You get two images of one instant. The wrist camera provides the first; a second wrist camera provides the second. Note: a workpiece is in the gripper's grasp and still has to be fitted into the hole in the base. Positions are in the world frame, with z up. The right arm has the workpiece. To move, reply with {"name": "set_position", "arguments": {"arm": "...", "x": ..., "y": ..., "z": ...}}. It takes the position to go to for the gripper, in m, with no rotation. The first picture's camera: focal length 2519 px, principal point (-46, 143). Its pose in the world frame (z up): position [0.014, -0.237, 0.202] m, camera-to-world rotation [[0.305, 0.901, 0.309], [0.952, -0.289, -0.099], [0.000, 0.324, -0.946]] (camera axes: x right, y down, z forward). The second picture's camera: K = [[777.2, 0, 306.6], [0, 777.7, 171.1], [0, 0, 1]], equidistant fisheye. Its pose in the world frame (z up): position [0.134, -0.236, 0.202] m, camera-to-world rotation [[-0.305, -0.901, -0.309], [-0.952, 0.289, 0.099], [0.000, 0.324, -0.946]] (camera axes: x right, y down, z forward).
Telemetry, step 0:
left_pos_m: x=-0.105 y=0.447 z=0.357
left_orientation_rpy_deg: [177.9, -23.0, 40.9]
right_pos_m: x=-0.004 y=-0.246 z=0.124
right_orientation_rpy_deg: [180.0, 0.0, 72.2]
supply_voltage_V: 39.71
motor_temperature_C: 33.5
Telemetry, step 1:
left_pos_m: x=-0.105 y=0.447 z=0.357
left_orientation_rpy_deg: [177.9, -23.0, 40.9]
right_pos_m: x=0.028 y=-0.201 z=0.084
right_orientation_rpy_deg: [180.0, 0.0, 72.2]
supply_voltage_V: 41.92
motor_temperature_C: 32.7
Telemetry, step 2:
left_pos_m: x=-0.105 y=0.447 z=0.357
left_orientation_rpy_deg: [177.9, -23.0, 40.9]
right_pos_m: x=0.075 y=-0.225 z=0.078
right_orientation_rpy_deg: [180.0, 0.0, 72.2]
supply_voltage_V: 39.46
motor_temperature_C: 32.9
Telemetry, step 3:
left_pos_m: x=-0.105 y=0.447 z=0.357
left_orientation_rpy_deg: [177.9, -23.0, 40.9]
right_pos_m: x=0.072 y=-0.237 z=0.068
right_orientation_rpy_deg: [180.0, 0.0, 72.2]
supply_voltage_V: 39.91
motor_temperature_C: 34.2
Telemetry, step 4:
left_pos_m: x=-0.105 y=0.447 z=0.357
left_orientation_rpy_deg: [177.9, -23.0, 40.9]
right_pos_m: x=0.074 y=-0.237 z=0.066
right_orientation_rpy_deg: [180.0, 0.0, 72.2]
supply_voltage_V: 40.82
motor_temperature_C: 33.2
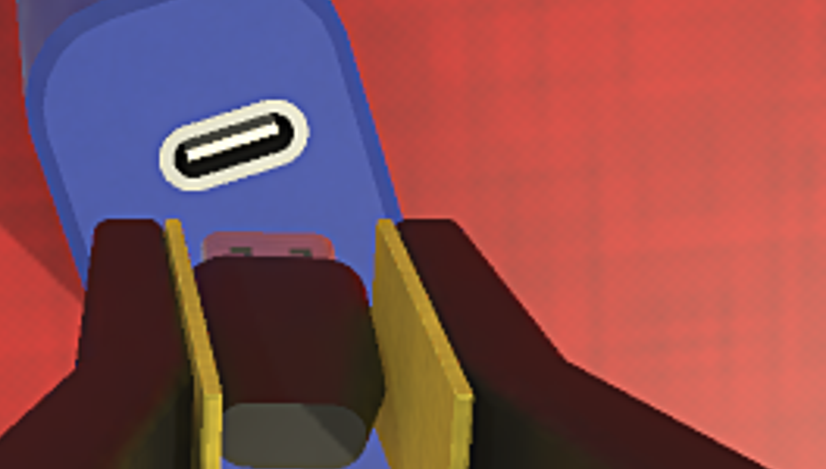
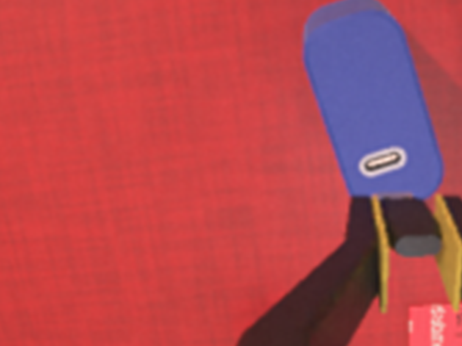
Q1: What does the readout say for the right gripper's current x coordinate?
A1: 0.074 m
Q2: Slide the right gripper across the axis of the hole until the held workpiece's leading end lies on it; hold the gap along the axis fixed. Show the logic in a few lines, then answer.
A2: Now at x=0.074 y=-0.237 z=0.066
Move by x=0.001 y=0.000 z=0.000
x: 0.074 + 0.001 = 0.075
y: -0.237 + 0.000 = -0.237
z: 0.066 + 0.000 = 0.066
Answer: {"name": "set_position", "arguments": {"arm": "right", "x": 0.075, "y": -0.237, "z": 0.066}}
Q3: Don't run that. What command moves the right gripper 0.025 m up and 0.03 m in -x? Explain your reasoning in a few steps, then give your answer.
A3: Now at x=0.074 y=-0.237 z=0.066
Move by x=-0.030 y=0.000 z=0.025
x: 0.074 - 0.030 = 0.044
y: -0.237 + 0.000 = -0.237
z: 0.066 + 0.025 = 0.091
Answer: {"name": "set_position", "arguments": {"arm": "right", "x": 0.044, "y": -0.237, "z": 0.091}}
